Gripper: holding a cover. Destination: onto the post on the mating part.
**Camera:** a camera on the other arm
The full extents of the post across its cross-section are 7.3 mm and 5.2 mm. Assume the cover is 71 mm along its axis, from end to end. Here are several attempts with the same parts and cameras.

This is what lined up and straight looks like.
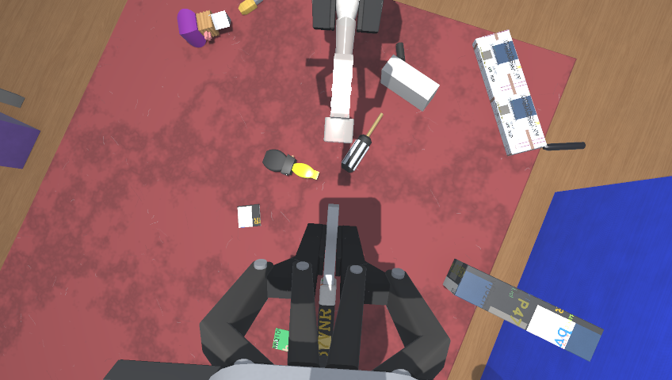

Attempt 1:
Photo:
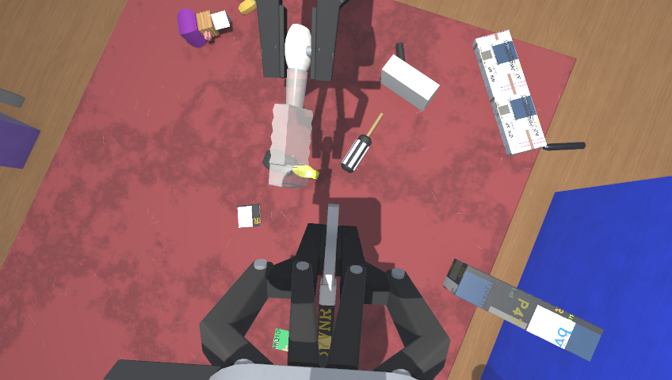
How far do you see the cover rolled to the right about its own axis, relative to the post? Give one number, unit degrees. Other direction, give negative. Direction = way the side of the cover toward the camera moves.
-27
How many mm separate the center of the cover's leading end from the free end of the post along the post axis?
8.0 mm

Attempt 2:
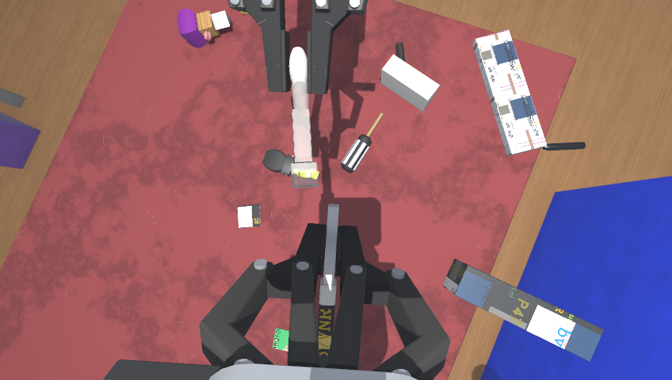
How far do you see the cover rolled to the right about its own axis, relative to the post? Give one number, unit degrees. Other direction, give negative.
3
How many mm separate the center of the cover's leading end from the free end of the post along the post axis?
7.3 mm

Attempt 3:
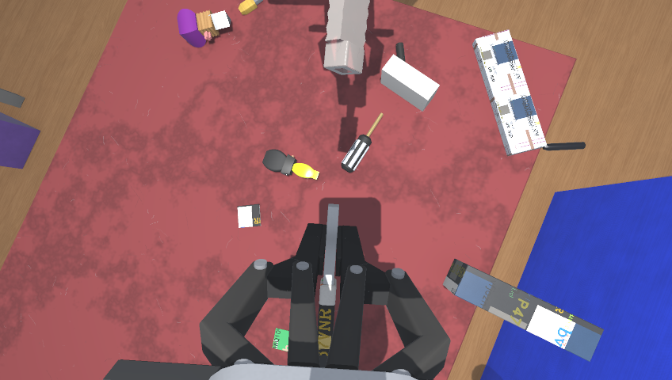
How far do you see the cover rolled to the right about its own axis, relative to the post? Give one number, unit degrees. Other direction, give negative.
-36
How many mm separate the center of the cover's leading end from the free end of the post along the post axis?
63.5 mm

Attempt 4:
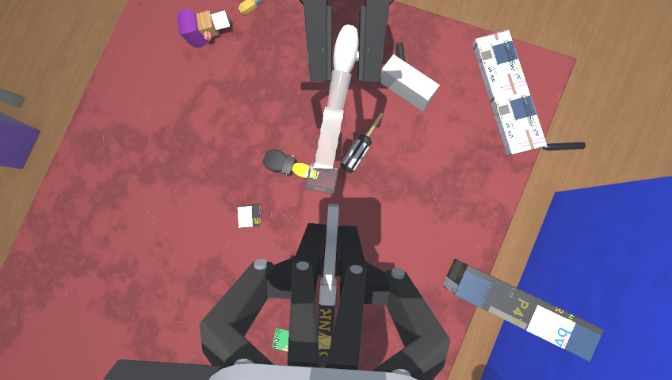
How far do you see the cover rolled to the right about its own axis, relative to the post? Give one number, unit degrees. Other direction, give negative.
0
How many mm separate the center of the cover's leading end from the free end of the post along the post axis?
7.7 mm

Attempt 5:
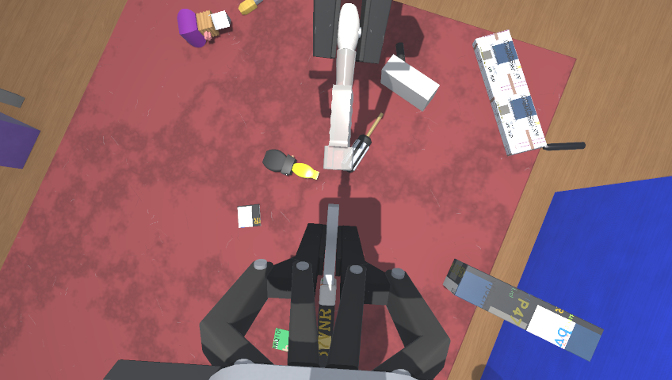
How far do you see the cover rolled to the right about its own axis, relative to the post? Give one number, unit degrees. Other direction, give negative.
-5
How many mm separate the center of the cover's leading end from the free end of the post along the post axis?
17.5 mm

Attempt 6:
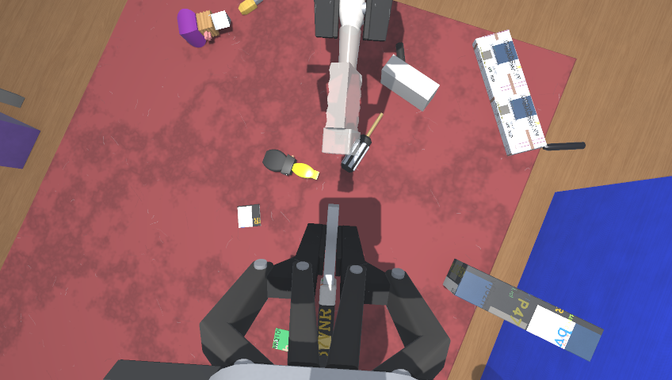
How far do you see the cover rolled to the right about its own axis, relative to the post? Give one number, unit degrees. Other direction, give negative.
-20
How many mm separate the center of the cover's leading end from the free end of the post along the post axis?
24.6 mm

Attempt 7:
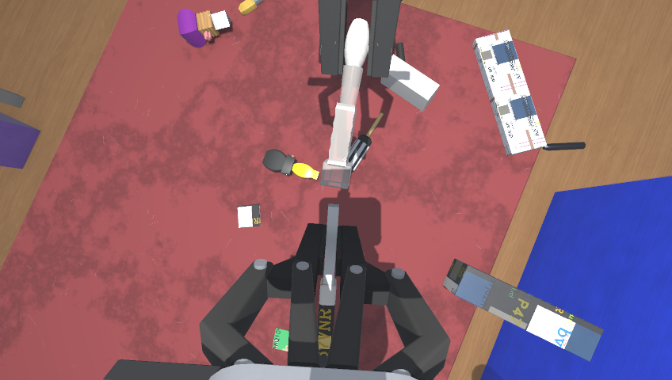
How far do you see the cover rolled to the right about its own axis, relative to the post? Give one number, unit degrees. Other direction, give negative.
-5
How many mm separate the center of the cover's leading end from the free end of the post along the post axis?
10.2 mm
